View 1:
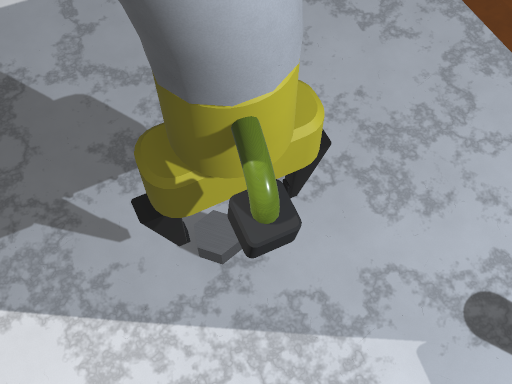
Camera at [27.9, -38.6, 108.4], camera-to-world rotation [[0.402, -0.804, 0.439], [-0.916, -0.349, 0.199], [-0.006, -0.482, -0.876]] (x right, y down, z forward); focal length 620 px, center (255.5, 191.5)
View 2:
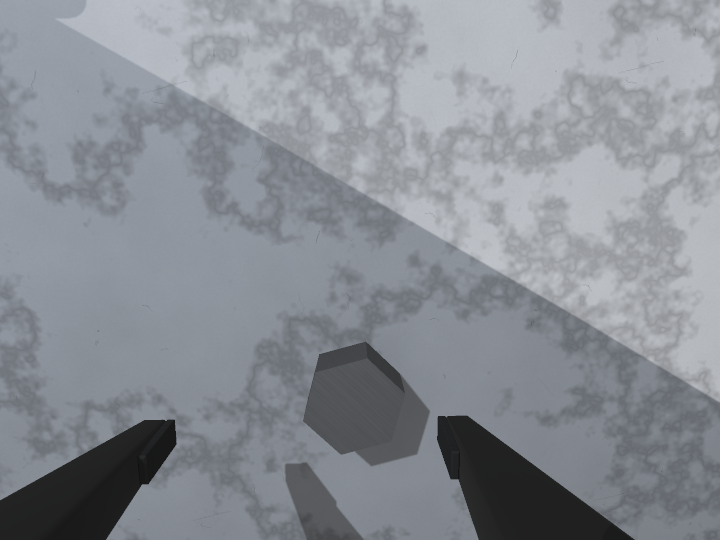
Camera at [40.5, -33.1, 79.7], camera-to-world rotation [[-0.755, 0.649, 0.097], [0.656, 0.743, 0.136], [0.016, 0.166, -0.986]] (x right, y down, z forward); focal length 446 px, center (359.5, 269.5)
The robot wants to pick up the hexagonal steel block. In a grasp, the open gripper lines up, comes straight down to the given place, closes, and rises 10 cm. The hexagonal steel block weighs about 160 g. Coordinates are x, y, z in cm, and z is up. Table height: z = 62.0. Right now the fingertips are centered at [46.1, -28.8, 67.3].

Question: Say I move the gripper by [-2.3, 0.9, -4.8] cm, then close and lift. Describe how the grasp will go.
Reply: A finger catches its edge, and pushes it aside.

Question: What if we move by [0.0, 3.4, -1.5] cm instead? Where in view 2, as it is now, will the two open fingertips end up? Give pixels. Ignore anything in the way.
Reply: [264, 476] and [491, 473]

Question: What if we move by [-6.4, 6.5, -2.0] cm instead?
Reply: [463, 419] and [685, 416]
